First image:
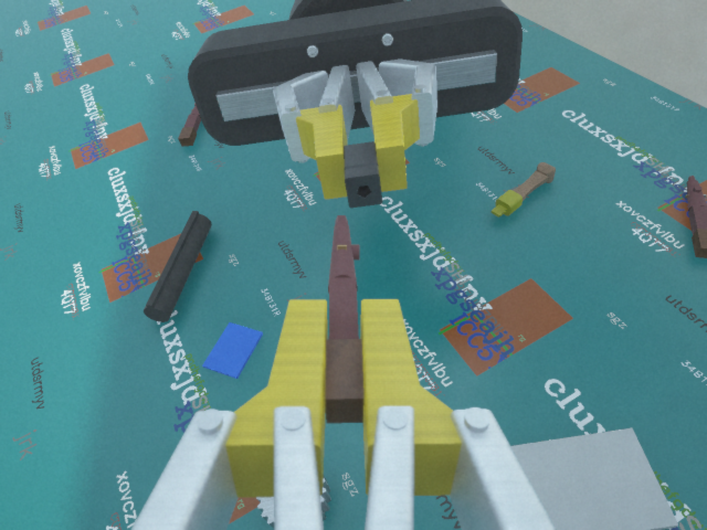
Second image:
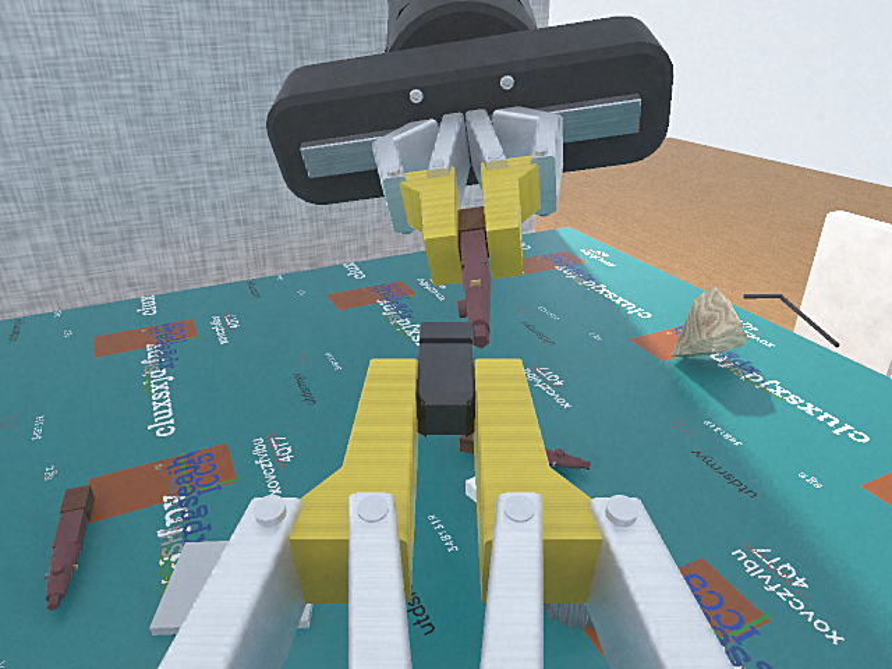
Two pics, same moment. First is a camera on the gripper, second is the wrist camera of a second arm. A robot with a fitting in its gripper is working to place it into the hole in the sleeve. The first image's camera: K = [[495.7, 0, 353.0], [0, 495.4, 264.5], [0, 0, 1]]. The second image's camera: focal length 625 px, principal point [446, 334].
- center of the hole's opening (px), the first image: [363, 191]
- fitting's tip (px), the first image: [341, 219]
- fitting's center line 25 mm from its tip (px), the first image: [342, 274]
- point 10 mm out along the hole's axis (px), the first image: [365, 208]
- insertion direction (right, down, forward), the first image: [-0.03, -0.65, 0.76]
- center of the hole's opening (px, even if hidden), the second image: [445, 343]
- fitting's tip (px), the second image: [480, 341]
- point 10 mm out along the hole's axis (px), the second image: [445, 316]
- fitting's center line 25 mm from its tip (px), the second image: [477, 289]
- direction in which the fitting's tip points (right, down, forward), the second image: [-0.01, 0.56, -0.83]
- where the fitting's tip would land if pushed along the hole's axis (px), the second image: [482, 360]
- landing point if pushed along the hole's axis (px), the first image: [341, 207]
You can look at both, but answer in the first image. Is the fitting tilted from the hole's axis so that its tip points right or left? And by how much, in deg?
0°
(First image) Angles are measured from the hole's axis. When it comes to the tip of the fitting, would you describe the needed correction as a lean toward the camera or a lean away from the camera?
Away
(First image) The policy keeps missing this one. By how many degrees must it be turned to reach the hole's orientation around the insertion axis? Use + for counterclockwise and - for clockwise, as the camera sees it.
9°
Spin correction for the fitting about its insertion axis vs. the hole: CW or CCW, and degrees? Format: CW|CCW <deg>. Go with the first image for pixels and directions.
CCW 9
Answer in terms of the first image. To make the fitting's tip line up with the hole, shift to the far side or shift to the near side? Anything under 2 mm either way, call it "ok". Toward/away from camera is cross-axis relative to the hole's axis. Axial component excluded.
near side
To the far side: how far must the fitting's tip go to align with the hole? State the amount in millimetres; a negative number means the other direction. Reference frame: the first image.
-5.7
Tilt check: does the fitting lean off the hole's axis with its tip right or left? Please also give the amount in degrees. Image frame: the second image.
0°
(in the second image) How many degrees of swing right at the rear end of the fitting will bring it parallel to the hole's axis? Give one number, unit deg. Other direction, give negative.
0
